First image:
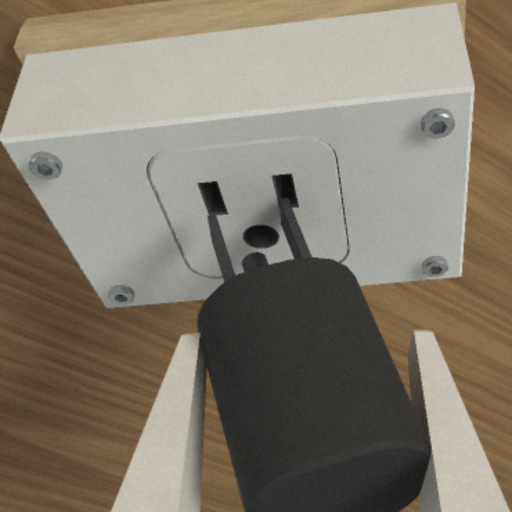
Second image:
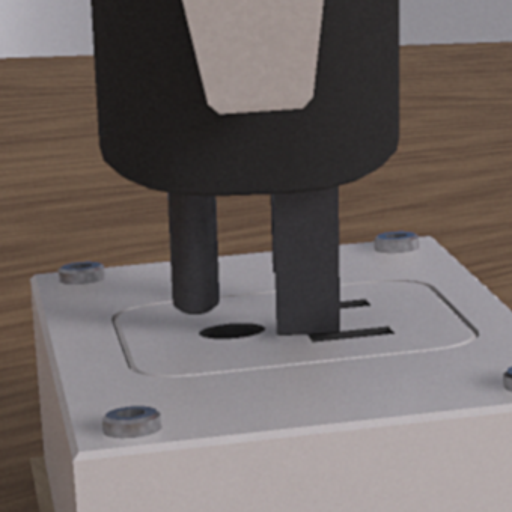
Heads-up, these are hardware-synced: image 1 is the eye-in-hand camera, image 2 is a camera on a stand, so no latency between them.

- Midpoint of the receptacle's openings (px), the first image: (254, 215)
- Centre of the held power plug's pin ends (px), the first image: (250, 237)
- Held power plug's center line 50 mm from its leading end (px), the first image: (338, 487)
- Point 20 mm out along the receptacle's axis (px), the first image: (251, 307)
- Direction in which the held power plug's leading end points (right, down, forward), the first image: [-0.30, -0.77, 0.56]
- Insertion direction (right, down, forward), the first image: [-0.02, -0.83, 0.56]
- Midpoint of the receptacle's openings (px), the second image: (290, 325)
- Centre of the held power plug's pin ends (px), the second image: (254, 303)
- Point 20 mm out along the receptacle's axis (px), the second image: (277, 129)
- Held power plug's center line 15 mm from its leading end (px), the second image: (250, 170)
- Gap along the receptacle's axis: 2 mm
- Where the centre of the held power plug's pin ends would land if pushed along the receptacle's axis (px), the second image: (256, 325)
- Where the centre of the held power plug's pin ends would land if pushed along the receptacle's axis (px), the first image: (251, 228)

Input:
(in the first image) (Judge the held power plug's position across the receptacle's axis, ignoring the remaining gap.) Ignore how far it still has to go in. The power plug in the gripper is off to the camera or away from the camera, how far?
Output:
Away from the camera, 3 mm.

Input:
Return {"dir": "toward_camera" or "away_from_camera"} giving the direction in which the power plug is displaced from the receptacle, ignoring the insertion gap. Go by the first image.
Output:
{"dir": "away_from_camera"}

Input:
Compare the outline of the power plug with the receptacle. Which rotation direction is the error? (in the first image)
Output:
Clockwise

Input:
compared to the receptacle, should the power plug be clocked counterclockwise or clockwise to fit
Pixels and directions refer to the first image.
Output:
counterclockwise

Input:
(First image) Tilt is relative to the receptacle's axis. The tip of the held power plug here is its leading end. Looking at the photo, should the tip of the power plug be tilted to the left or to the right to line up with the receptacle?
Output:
To the right.

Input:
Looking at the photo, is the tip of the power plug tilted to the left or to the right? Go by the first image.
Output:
To the left.

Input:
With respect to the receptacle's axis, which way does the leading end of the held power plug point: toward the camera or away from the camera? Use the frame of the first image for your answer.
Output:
Away

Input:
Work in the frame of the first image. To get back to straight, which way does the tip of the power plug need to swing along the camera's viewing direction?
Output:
Toward the camera

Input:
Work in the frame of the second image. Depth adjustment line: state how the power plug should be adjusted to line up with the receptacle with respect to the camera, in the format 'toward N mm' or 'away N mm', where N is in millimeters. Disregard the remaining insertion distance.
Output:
toward 1 mm

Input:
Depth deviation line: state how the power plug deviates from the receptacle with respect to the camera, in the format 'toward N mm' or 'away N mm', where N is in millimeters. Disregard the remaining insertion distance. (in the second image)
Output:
away 1 mm
